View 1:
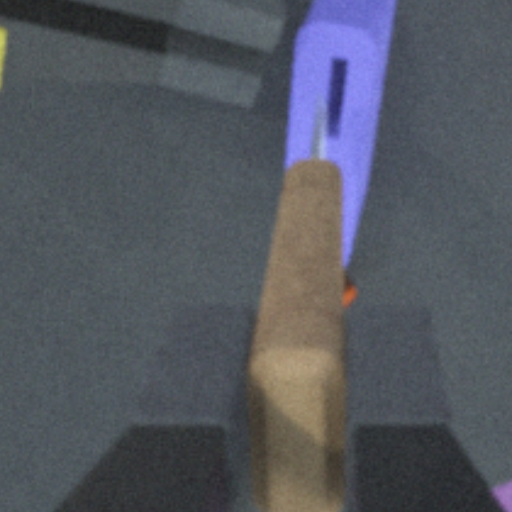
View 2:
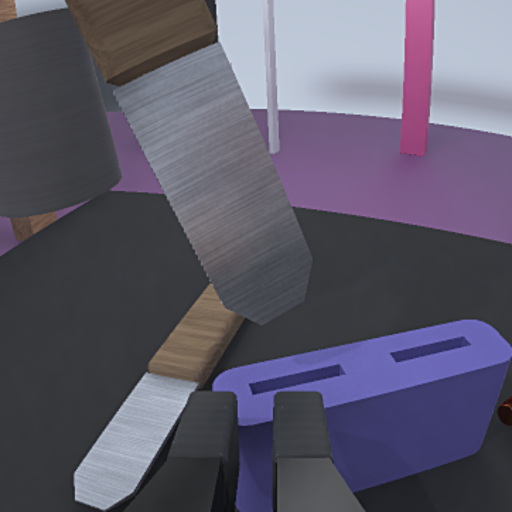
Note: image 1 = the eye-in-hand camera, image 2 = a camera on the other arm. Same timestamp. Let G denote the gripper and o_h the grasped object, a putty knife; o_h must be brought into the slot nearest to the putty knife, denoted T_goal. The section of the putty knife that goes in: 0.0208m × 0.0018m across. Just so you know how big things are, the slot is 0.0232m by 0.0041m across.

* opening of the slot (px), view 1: (335, 99)
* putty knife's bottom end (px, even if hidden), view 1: (321, 130)
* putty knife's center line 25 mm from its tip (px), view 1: (319, 162)
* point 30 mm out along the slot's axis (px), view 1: (311, 165)
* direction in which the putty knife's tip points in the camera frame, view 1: [0.00, -0.38, 0.92]
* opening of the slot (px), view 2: (297, 379)
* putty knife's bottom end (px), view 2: (282, 312)
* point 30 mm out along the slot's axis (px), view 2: (295, 268)
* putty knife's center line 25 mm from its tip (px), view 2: (234, 209)
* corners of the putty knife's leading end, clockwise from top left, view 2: (260, 323), (302, 299), (304, 301), (261, 325)
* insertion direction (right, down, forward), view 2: [0.04, 0.78, 0.63]
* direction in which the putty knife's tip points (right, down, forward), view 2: [0.37, 0.75, 0.55]
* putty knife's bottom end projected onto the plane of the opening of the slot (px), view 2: (285, 381)
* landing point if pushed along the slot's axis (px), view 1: (336, 88)

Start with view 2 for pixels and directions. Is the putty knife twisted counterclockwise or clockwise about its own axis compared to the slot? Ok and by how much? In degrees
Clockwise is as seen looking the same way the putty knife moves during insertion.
8 degrees counterclockwise

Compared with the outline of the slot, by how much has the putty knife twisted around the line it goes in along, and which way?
Anticlockwise, 8°.

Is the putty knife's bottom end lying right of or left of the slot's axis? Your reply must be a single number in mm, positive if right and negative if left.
-3.0

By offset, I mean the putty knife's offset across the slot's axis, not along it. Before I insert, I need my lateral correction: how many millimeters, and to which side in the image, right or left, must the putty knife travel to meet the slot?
3.0 mm, right

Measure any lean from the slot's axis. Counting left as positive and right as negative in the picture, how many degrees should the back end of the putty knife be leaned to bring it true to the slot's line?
-20°

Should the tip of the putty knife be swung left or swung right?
It should be swung left.

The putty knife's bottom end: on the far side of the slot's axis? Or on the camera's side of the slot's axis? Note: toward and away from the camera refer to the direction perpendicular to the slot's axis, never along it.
camera's side

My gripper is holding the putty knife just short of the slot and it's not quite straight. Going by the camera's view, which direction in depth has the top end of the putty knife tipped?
Away from the camera

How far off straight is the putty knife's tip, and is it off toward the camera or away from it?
3°, toward the camera

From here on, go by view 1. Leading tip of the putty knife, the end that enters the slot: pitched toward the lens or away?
Away

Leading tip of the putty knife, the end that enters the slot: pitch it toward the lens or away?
Toward the lens
